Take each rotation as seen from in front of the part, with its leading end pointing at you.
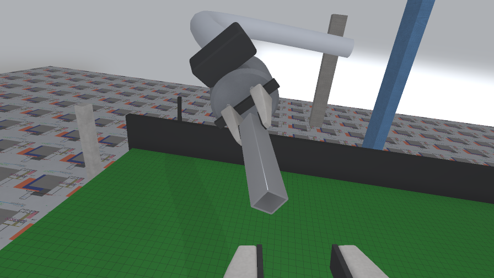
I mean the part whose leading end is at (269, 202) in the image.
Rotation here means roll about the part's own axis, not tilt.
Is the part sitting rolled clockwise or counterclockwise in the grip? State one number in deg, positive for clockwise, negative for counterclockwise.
-18
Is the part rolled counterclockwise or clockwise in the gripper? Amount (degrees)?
counterclockwise, 18°
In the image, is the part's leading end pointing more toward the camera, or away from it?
toward
